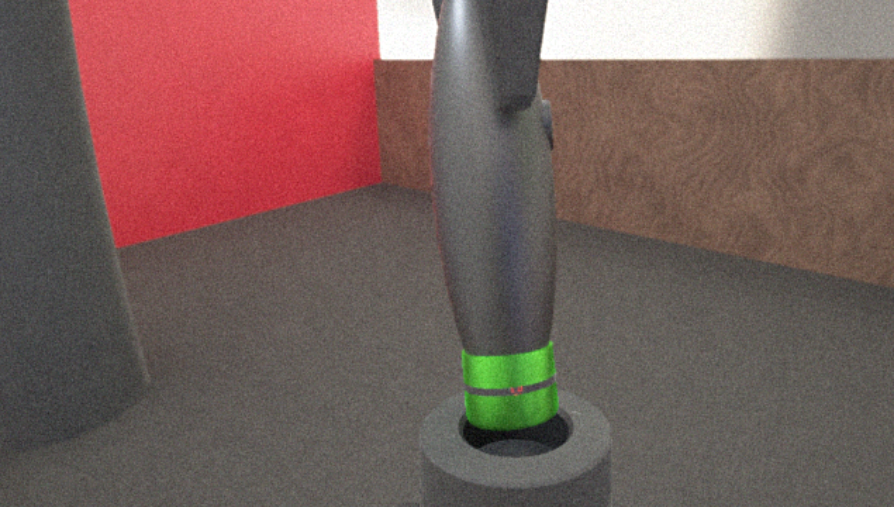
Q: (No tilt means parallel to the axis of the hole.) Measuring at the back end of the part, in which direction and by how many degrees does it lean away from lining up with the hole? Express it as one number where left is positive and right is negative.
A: +5°
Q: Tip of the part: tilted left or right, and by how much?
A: Right by 5°
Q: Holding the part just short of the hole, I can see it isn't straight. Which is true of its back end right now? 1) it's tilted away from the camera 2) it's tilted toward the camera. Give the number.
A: 1
